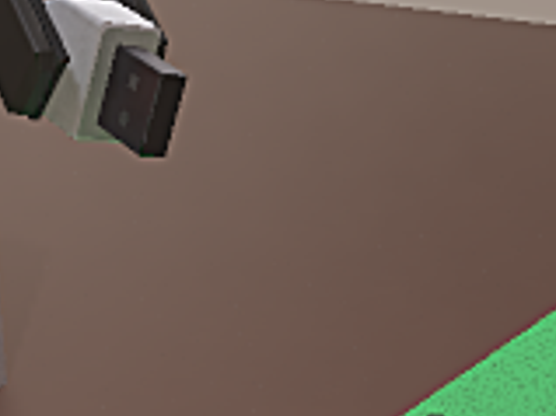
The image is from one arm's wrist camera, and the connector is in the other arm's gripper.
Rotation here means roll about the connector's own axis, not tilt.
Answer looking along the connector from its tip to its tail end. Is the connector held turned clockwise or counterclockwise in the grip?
Clockwise
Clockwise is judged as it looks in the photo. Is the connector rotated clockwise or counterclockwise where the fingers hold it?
Clockwise
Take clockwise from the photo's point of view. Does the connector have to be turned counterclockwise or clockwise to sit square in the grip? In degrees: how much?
Counterclockwise, 10 degrees
